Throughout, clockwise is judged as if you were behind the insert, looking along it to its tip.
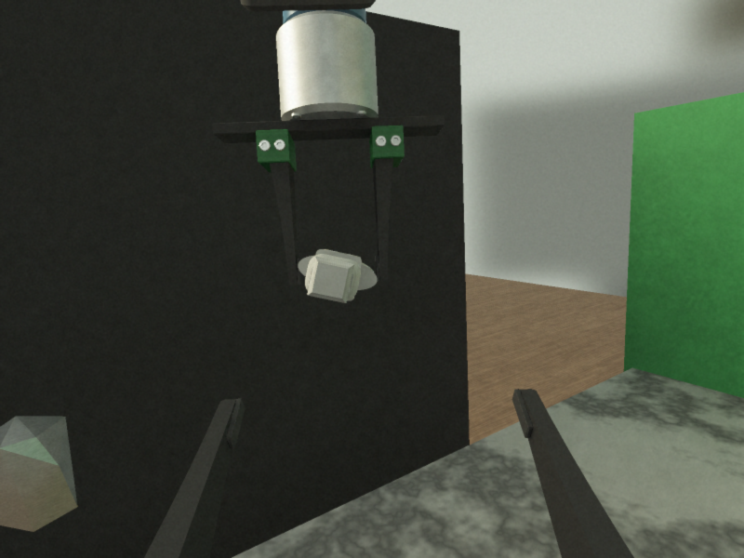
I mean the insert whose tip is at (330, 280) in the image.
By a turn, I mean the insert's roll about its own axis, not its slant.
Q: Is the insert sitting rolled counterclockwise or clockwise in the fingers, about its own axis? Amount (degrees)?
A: counterclockwise, 15°
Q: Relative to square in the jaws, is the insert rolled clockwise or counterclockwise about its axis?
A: counterclockwise
